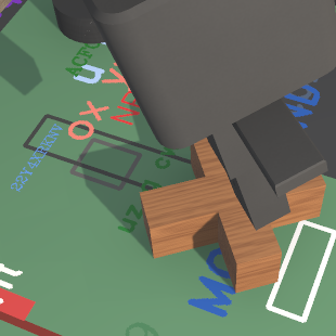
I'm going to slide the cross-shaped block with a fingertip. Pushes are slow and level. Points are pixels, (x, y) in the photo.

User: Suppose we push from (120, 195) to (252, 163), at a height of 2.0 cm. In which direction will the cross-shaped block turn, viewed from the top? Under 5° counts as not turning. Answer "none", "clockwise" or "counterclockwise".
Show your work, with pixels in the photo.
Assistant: In the photo, it goes mostly right.
The center of mass is at (232, 204).
The push's line passes above the center of mass.
Pushing right, above the center of mass, turns it clockwise.
Answer: clockwise
